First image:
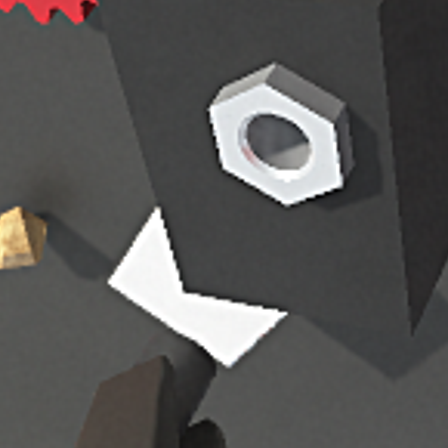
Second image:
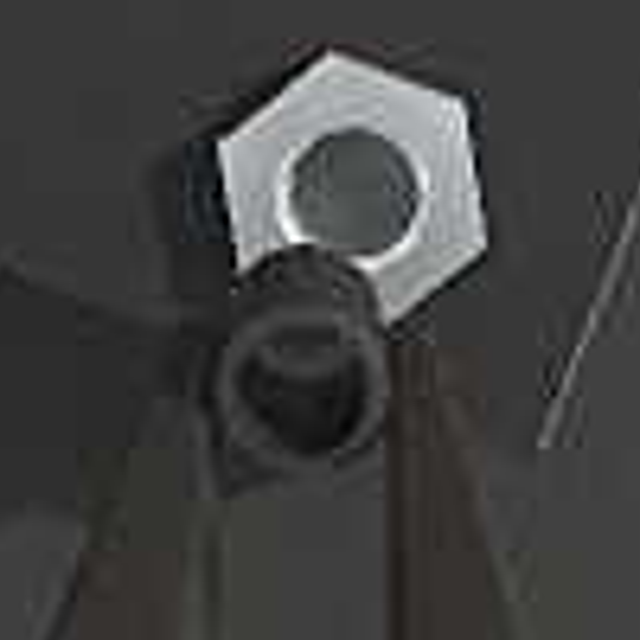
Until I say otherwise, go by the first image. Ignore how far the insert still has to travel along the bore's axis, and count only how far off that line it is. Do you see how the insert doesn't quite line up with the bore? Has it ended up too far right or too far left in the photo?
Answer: It's ended up too far right.

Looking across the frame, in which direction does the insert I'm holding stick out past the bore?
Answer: To the right.

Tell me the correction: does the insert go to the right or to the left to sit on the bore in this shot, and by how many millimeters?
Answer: To the left, 3.6 millimeters
